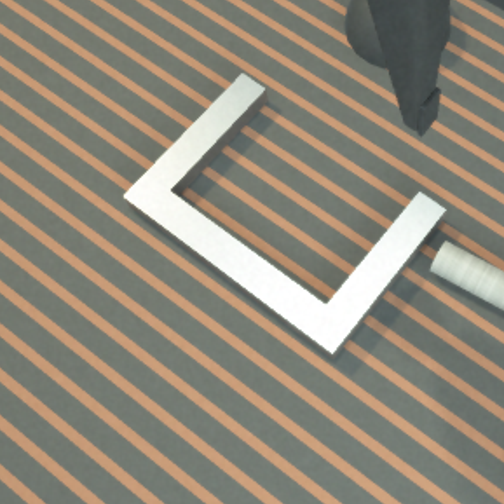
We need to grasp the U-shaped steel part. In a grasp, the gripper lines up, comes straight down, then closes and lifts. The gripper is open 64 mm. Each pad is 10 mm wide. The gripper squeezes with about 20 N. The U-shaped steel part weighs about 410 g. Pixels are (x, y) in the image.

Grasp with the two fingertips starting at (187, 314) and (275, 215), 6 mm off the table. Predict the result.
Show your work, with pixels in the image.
Way in: clear.
The fingers overlap it by 6 mm from their tips.
Width at the pads: 15 mm
Once gripped, the pads press on it head-on.
Weight: about 410 g
Center of mass: (268, 227), 24 mm horizontally from the middle of where it's gripped
The pads can hold that.
Answer: It's held firmly, and lifts cleanly.
